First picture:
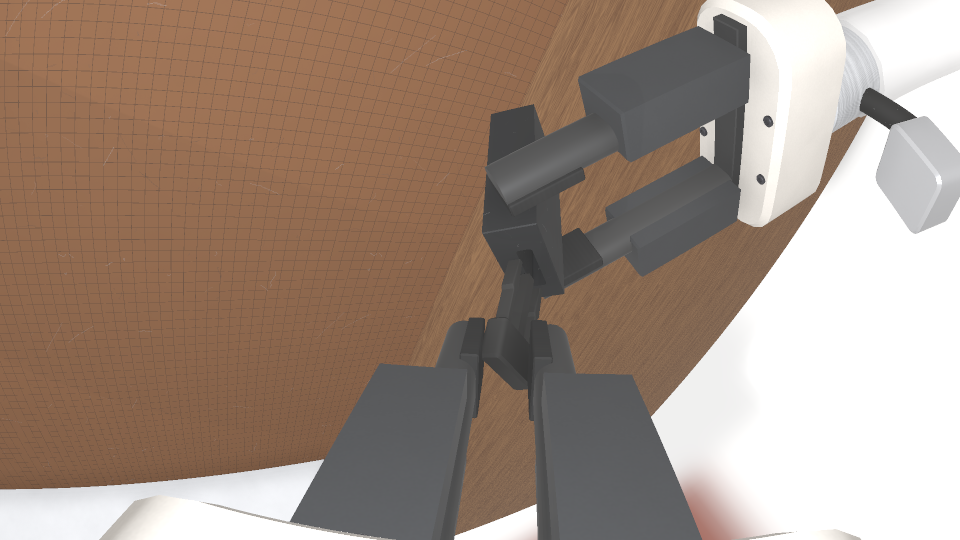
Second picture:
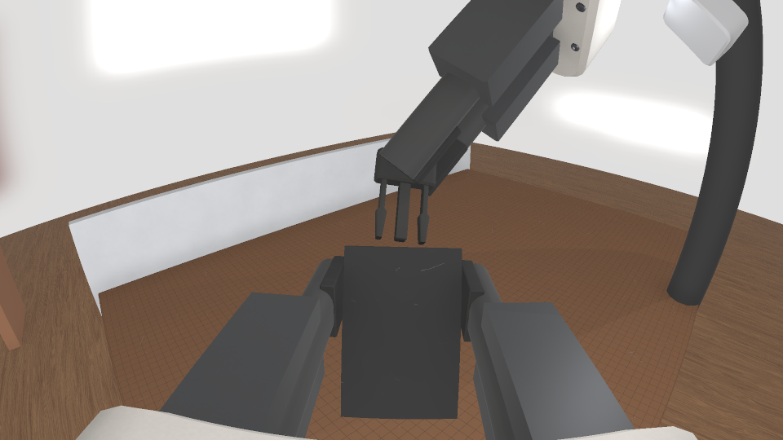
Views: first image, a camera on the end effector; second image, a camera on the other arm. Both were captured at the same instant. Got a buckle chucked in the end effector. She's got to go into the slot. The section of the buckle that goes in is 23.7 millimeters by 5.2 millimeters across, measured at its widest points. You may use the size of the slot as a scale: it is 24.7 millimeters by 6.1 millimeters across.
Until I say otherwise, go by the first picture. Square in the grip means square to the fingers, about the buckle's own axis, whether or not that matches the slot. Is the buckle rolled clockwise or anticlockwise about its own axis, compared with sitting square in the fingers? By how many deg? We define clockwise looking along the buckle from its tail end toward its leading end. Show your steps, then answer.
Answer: Across its leading end, its midline runs from (519, 277) to (531, 275)
Square in the fingers, that would run from (519, 275) to (532, 277)
So it's rolled about 28° anticlockwise
So: 28 degrees anticlockwise
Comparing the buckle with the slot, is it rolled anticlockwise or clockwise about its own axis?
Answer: Anticlockwise
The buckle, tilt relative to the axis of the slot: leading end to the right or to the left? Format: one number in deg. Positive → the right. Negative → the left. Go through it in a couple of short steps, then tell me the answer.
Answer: Leading end at (525, 276)
30 mm back along its center line: (512, 345)
If it were straight, that would be at (524, 347)
The difference has a component of 12.6 px to the left
At about 2.84 px/mm, that's 12.6 / 2.84 = 4.4 mm
Its tail end leans asin(4.4 / 30) = 8° that way, so its leading end points to the right
So: +8
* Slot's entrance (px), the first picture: (532, 268)
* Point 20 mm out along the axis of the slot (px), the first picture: (531, 313)
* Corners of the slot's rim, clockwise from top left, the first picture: (515, 251), (531, 248), (546, 284), (532, 286)
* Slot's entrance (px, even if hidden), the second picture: (398, 248)
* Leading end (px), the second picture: (400, 240)
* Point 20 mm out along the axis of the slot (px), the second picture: (399, 202)
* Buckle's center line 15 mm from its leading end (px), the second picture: (402, 207)
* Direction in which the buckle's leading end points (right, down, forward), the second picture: [-0.08, 0.95, -0.31]
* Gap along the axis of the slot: 3.8 mm
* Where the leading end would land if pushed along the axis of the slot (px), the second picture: (400, 249)
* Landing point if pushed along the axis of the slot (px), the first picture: (525, 268)
